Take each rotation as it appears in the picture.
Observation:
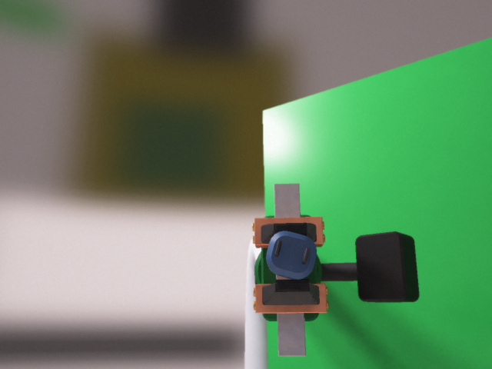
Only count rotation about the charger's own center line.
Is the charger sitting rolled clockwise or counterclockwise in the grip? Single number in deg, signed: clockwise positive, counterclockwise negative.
16
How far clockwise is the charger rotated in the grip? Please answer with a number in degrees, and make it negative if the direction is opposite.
16
